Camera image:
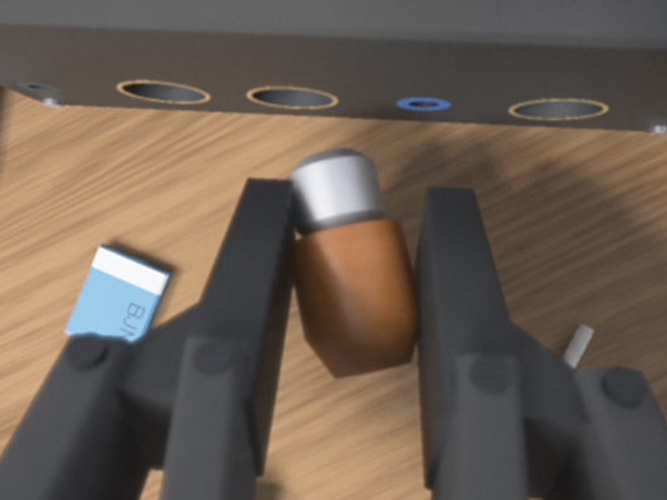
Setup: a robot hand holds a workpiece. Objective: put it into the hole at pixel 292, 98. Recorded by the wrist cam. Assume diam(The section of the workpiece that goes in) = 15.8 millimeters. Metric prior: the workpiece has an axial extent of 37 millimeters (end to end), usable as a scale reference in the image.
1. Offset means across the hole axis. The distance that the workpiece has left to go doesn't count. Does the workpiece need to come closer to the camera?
No.
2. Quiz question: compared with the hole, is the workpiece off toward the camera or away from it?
Toward it
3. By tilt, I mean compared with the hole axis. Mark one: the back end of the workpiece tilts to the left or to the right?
right
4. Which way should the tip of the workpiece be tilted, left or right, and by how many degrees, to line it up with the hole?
Right, 14 degrees
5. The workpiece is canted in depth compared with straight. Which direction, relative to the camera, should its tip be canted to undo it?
Toward the camera
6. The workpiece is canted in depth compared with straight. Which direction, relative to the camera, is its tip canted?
Away from the camera
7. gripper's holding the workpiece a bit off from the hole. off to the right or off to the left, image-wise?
to the right
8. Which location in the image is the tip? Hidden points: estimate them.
(327, 159)
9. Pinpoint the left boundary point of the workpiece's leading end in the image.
(296, 165)
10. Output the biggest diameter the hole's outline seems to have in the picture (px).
83 px
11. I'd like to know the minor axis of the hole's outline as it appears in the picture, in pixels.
18 px
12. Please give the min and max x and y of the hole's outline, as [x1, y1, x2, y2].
[251, 88, 333, 107]
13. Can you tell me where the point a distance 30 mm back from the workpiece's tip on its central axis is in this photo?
(364, 329)
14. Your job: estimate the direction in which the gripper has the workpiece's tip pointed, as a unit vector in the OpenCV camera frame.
[-0.20, -0.96, 0.19]
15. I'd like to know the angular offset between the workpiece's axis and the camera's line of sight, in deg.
73°
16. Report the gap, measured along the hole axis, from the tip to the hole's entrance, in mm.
13.6 mm
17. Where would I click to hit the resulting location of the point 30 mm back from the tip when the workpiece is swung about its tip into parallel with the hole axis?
(318, 330)
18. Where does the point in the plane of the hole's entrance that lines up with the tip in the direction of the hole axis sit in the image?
(331, 83)
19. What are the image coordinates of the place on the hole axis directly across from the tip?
(288, 166)
